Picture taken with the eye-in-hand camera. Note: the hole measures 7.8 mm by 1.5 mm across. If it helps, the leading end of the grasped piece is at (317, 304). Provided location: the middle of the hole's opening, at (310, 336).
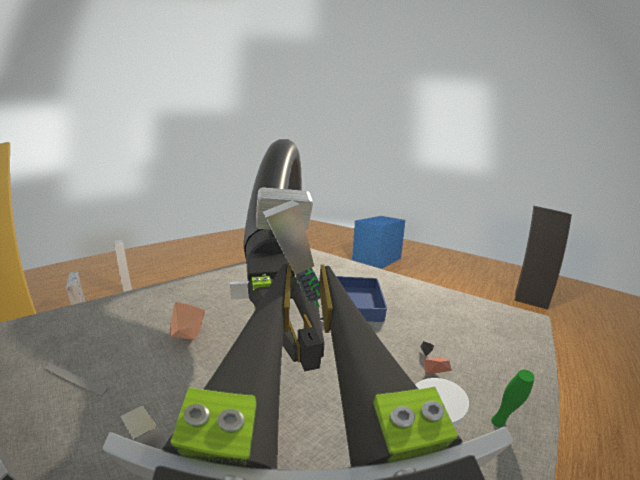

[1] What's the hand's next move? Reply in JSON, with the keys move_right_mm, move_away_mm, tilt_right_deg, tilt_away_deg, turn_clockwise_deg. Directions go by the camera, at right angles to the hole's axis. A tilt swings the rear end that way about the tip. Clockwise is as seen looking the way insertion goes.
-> {"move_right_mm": -2.7, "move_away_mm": 2.8, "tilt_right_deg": 22, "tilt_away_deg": 0, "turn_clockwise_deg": -1}

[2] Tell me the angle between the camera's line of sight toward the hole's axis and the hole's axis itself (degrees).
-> 47

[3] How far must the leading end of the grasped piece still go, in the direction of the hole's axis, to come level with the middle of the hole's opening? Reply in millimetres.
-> 27.5 mm

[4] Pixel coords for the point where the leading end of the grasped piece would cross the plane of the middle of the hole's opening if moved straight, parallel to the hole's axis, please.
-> (314, 339)
